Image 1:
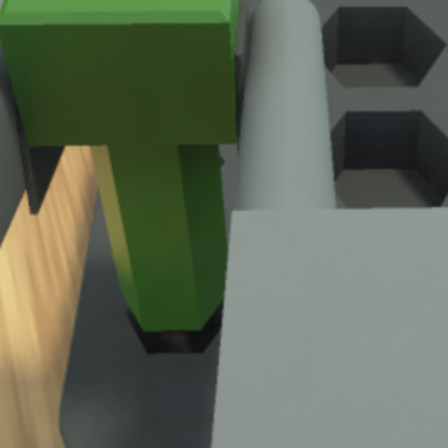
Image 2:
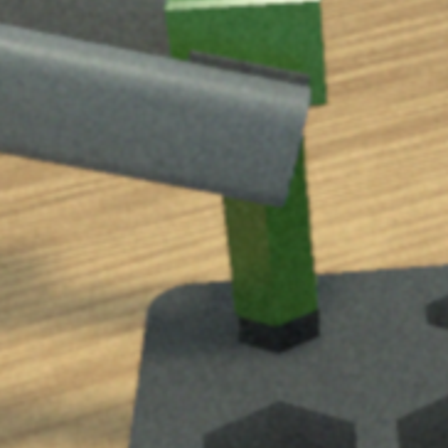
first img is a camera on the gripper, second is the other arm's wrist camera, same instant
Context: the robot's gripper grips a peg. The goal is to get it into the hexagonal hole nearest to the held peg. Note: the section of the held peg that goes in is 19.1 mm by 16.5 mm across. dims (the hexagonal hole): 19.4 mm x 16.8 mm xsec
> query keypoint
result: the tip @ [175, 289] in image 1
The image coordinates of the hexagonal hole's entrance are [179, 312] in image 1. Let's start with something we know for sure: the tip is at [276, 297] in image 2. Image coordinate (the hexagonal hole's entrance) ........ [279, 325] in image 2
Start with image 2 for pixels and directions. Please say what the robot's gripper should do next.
It's lined up and straight, so slide it straight in.
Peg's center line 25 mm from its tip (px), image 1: [161, 195]
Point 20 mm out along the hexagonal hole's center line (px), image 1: [168, 242]
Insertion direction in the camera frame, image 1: [-0.01, 0.73, 0.69]
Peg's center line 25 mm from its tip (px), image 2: [266, 192]
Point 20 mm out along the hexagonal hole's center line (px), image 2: [271, 244]
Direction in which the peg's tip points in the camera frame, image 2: [0.04, 0.87, 0.49]
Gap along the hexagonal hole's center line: 7.0 mm
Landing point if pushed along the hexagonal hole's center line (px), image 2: [279, 325]
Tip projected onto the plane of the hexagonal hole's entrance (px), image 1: [179, 312]
